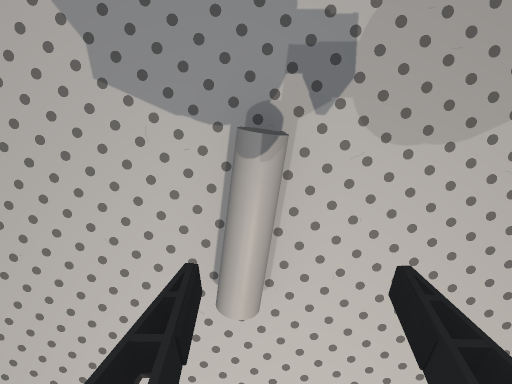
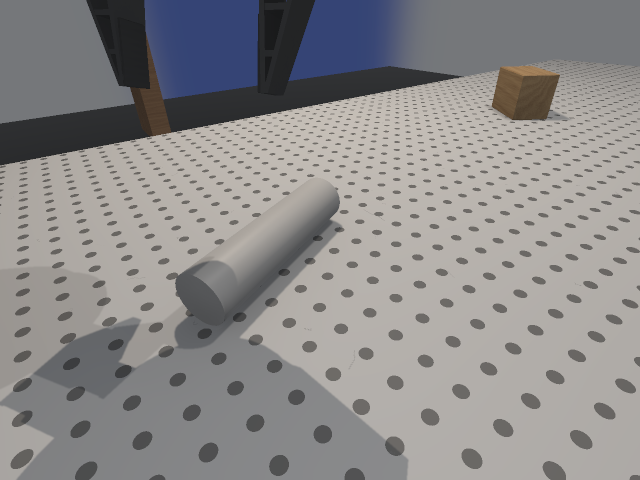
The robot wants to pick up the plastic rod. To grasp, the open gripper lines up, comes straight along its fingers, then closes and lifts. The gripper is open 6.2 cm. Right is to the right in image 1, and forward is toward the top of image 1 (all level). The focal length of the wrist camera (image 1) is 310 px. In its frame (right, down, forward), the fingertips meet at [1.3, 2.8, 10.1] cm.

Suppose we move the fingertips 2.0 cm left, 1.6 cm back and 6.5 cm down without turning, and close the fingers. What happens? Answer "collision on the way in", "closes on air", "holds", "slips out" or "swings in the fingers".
slips out

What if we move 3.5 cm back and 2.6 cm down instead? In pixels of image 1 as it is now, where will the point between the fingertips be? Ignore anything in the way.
[287, 317]

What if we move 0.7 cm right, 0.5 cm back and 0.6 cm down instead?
[313, 282]

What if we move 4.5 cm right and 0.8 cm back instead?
[430, 301]

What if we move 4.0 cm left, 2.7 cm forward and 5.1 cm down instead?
[200, 166]

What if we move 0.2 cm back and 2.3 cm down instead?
[289, 251]

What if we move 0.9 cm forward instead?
[296, 254]

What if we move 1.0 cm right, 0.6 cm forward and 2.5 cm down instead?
[315, 230]
